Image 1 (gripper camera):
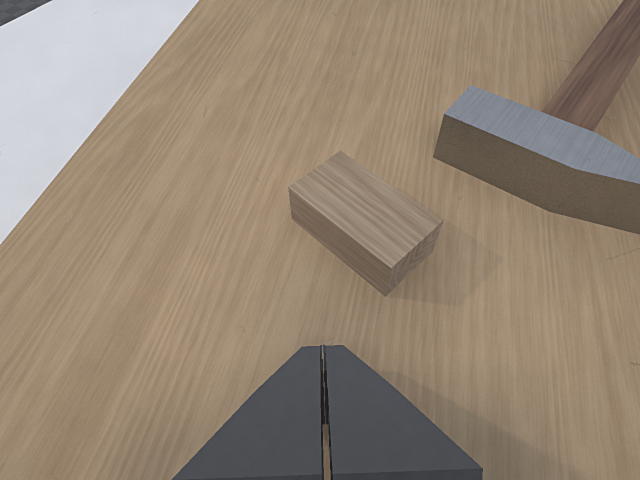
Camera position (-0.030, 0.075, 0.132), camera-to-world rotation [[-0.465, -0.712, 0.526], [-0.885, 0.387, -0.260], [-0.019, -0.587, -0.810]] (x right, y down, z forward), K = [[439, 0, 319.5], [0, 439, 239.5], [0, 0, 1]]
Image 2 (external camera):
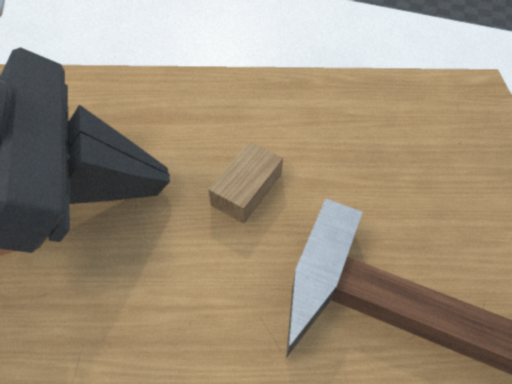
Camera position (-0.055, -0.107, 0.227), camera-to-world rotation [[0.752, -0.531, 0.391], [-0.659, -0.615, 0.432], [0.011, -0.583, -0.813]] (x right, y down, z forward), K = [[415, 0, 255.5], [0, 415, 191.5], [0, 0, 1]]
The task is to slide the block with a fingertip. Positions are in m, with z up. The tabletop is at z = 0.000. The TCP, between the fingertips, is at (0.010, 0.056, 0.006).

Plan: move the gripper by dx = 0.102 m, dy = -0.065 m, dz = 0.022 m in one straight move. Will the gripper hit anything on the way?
Yes.
